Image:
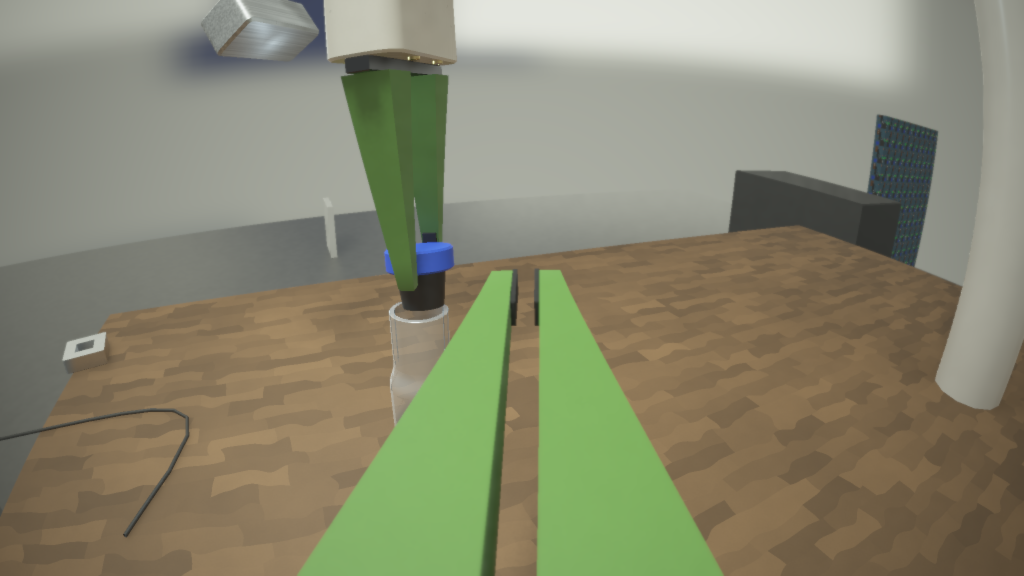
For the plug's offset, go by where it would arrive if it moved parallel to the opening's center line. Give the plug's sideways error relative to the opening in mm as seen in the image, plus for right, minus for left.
+2.5 mm
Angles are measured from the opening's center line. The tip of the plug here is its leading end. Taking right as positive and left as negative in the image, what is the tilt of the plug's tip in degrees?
2°
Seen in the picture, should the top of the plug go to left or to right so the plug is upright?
right
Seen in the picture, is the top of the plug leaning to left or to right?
left
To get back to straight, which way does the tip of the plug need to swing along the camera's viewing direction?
Away from the camera
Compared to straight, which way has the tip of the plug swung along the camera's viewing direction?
Toward the camera
